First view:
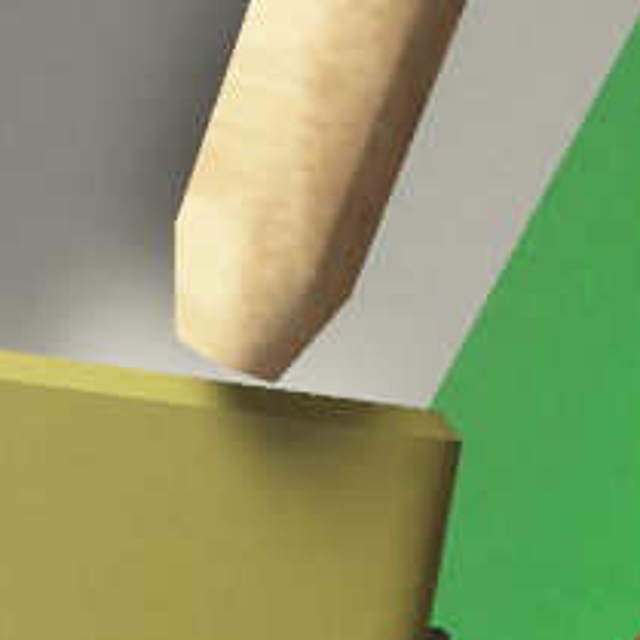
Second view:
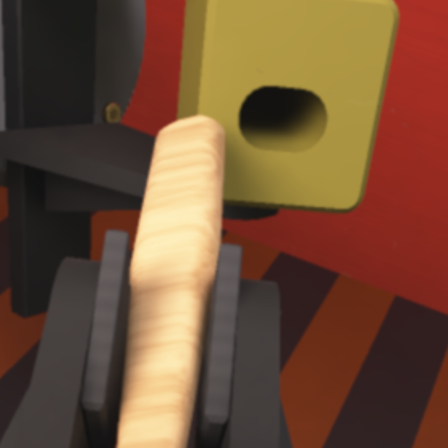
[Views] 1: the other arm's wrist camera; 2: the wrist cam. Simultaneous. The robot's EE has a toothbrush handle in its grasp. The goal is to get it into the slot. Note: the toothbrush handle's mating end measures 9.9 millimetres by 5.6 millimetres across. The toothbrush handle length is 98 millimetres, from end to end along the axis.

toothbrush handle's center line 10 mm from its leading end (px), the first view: (321, 95)
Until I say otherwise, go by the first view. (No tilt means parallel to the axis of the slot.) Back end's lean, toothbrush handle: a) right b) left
a
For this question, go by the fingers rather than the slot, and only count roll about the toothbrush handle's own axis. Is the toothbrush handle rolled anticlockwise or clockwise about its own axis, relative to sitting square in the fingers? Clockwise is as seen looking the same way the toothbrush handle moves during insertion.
anticlockwise
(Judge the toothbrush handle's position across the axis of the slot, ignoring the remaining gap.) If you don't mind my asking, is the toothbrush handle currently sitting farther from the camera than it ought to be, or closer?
closer
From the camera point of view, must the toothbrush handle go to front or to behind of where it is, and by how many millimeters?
To behind, 13.0 mm
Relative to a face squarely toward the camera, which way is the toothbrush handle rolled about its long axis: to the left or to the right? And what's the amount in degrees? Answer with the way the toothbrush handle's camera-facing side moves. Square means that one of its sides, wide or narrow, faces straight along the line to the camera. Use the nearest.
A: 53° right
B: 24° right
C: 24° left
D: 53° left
B
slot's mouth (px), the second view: (283, 119)
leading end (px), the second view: (192, 129)
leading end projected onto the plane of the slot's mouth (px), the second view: (191, 128)
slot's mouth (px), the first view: (162, 373)
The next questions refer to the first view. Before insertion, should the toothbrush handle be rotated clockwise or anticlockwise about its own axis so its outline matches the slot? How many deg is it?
21° clockwise
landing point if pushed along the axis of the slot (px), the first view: (222, 380)
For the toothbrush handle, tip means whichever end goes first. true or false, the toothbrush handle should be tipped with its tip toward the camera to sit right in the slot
true
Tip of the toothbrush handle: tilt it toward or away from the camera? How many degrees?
Toward, 6°
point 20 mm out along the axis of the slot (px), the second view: (312, 151)
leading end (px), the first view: (225, 359)
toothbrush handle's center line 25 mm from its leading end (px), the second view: (180, 218)
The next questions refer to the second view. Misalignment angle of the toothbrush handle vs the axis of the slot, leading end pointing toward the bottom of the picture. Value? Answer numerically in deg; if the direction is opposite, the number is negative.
-12
